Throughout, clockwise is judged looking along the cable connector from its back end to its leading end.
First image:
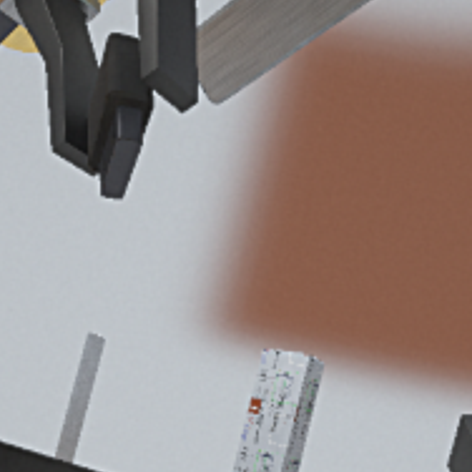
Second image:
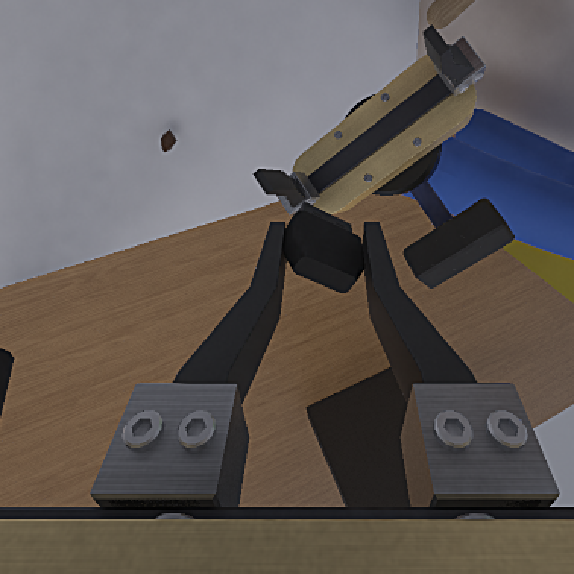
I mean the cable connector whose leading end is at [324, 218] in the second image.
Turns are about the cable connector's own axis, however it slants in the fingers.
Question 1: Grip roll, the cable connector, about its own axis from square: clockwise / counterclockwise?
clockwise
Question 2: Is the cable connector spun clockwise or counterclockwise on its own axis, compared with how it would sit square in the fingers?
clockwise
